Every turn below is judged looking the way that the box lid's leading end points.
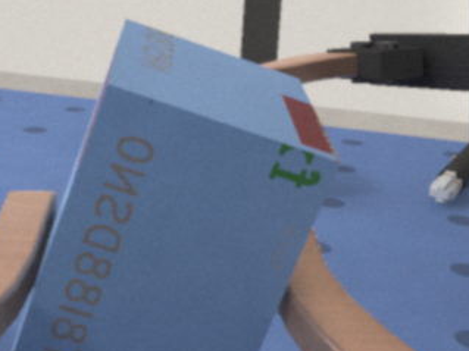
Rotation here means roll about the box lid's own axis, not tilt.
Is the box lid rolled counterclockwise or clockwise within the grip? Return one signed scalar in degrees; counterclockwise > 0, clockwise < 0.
-16.5
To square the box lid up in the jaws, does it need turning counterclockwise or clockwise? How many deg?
16.5° counterclockwise
